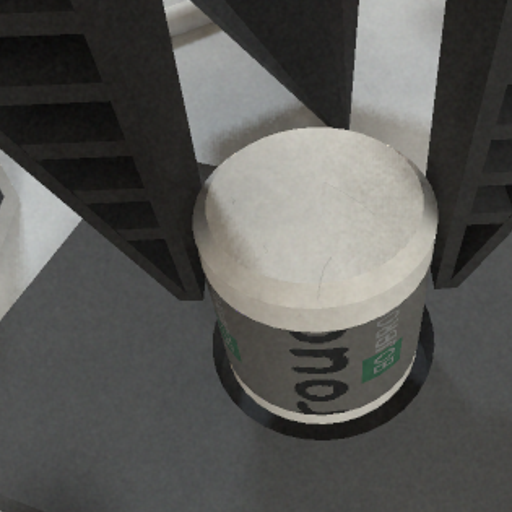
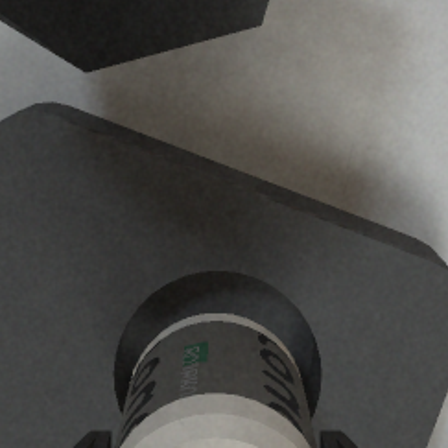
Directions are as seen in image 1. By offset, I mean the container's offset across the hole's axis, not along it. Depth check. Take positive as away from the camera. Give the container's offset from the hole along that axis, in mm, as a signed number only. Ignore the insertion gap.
-3
